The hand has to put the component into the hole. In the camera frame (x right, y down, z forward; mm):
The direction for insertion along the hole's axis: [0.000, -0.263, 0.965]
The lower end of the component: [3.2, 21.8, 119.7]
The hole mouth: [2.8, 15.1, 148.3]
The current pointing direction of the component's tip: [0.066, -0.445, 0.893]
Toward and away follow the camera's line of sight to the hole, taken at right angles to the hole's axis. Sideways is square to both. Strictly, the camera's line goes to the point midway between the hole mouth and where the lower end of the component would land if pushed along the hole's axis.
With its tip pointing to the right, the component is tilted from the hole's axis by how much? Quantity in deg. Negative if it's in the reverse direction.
4.4
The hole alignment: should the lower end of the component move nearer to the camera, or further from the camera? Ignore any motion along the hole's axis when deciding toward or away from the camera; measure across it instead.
further
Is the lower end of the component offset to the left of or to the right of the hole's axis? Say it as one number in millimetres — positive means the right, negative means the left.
0.5
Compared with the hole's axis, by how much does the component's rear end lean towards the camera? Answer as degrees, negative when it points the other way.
-11.0
